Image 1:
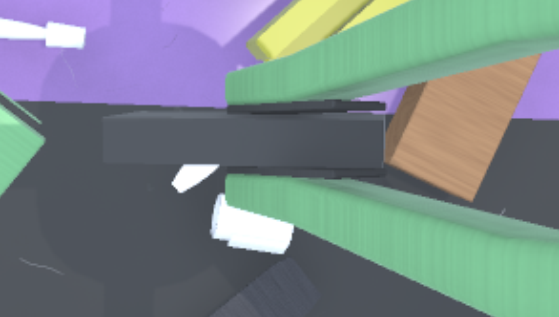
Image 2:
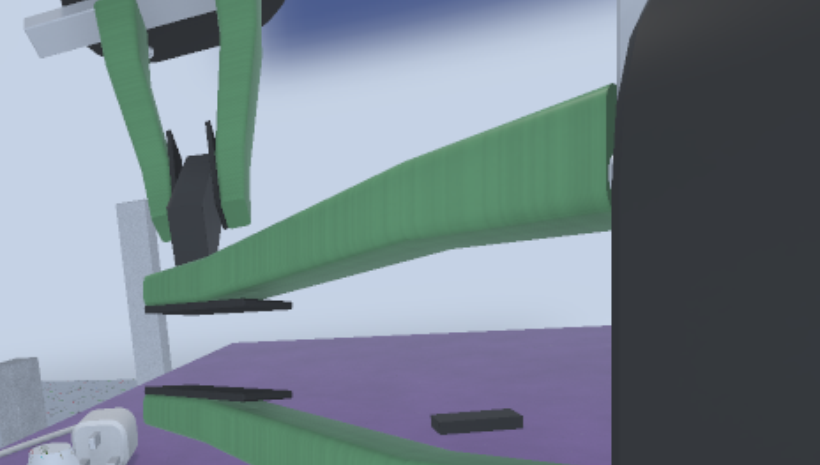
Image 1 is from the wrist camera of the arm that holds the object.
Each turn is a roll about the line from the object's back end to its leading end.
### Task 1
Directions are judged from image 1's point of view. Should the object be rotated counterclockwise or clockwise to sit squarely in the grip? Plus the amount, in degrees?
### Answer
Clockwise, 5°
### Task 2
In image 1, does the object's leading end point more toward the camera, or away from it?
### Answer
Away
